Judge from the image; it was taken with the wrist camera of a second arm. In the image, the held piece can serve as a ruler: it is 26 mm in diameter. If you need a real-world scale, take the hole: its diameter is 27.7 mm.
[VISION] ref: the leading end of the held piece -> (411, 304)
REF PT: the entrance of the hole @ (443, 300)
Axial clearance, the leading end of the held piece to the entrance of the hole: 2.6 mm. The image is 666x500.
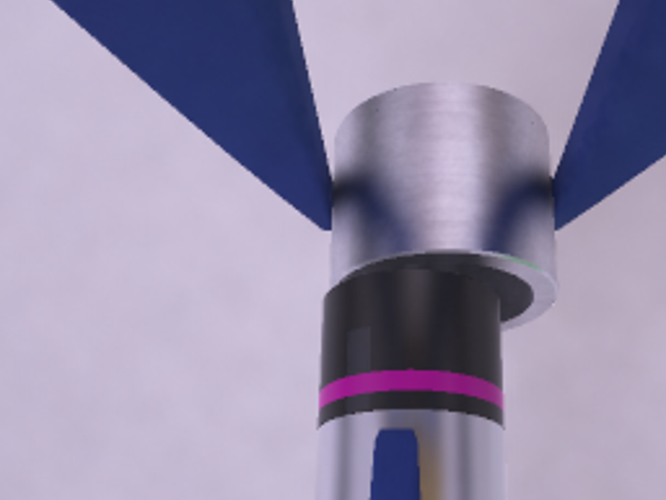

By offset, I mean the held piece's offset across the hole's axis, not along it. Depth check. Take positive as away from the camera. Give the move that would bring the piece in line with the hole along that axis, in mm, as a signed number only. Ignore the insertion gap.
+4.9
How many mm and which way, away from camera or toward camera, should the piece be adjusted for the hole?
4.9 mm away from the camera.
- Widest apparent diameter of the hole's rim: 181 px
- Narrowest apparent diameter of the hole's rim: 69 px
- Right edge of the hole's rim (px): (533, 300)
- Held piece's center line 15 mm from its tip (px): (411, 402)
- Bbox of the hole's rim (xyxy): [353, 262, 534, 331]
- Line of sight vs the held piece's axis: 67 degrees
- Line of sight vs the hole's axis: 68 degrees
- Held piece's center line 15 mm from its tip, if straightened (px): (411, 402)
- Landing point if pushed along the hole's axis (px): (411, 288)
